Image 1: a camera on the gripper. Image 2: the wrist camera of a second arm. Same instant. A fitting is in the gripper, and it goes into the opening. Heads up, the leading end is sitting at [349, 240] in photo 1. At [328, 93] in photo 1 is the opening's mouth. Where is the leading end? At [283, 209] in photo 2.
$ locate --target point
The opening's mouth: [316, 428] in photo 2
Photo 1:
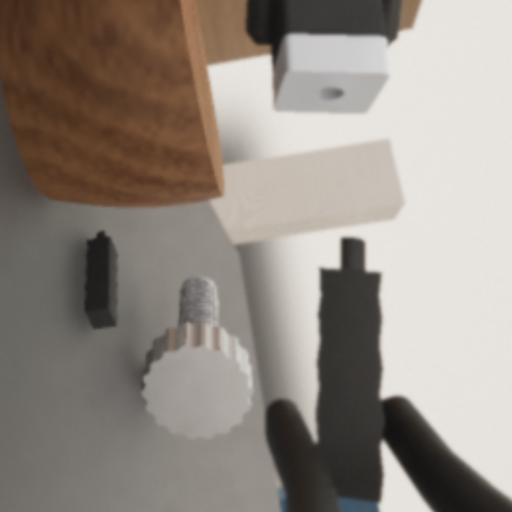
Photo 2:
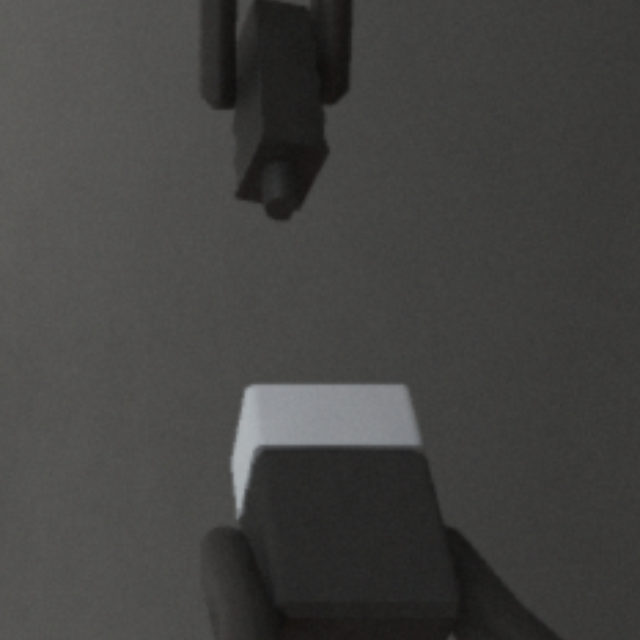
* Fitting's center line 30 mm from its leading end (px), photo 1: [347, 447]
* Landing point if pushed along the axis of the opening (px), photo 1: [337, 80]
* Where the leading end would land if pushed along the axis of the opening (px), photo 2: [320, 401]
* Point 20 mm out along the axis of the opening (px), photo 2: [290, 286]

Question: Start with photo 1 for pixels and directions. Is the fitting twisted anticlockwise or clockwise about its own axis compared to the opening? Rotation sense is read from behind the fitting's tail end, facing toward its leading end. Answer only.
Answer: Anticlockwise

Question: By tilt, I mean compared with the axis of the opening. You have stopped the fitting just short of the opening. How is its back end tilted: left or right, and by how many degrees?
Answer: Left, 5°

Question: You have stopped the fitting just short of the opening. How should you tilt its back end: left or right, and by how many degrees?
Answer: Right, 5°
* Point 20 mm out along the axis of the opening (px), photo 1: [336, 201]
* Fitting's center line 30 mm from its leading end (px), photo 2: [271, 57]
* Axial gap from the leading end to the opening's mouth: 28.1 mm

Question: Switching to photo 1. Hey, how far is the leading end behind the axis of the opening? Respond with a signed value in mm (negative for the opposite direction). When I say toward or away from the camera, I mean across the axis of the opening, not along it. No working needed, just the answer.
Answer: -5.3

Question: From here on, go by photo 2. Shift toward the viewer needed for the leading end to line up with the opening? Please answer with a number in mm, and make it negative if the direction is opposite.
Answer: -5.4

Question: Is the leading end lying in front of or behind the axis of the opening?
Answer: In front

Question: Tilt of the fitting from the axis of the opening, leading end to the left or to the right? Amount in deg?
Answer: Left, 5°
